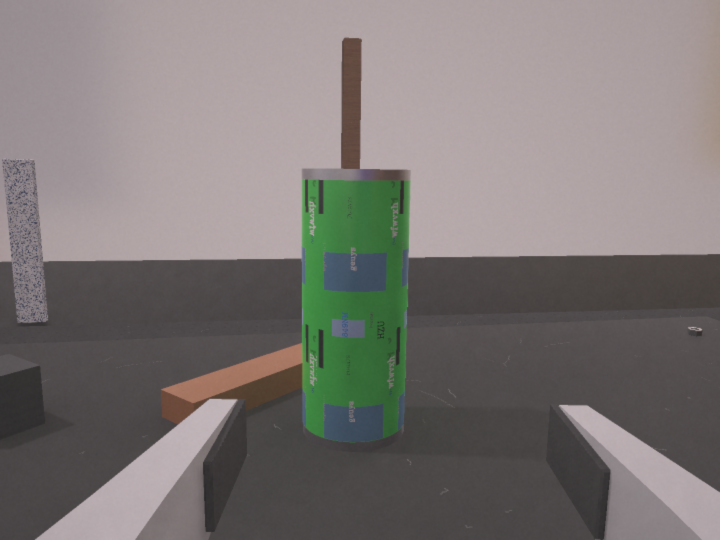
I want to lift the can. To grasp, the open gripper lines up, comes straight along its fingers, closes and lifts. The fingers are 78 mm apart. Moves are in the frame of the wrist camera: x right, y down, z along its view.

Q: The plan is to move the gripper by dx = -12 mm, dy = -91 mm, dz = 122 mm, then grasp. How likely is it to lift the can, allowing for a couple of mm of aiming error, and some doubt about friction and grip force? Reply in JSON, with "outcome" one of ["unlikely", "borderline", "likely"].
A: {"outcome": "likely"}

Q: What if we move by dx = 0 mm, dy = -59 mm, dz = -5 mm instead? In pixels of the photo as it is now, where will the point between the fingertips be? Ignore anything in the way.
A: (398, 198)

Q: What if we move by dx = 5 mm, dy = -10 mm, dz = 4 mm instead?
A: (413, 386)

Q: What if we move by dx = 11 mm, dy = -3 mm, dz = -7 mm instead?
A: (444, 426)

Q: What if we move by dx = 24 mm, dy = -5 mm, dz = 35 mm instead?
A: (465, 383)

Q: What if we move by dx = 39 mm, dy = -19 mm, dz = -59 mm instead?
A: (674, 418)

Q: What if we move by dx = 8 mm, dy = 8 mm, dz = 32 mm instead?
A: (416, 424)

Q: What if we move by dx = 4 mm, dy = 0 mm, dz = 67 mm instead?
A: (396, 379)
